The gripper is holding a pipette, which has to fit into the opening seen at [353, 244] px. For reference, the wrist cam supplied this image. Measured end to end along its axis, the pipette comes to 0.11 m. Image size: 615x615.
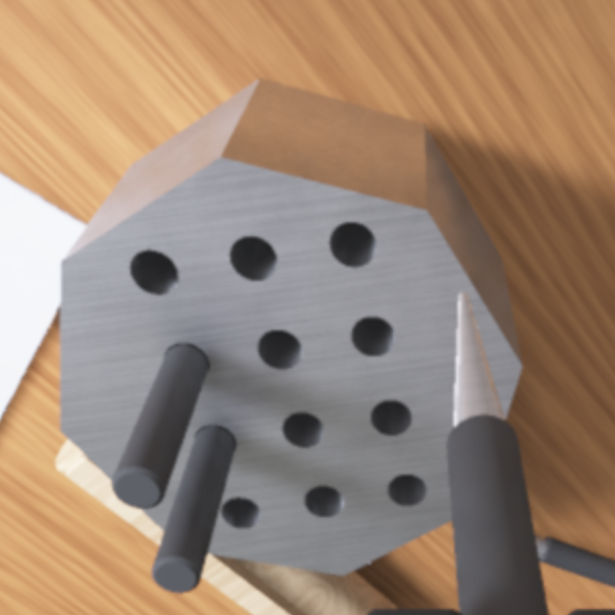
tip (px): (463, 296)
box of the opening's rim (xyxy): [329, 221, 376, 267]
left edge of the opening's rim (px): (329, 243)
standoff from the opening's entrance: 56.7 mm
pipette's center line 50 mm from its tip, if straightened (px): (476, 430)
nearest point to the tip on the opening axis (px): (339, 350)
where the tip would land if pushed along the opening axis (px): (453, 198)
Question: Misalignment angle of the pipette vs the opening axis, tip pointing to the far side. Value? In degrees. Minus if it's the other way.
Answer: -2
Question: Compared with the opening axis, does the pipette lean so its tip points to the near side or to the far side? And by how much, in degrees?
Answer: near side, 2 degrees
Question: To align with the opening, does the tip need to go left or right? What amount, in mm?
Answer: left, 24.0 mm
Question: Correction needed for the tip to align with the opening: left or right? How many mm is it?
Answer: left, 24.0 mm
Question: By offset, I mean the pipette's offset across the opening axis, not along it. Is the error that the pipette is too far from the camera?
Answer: No
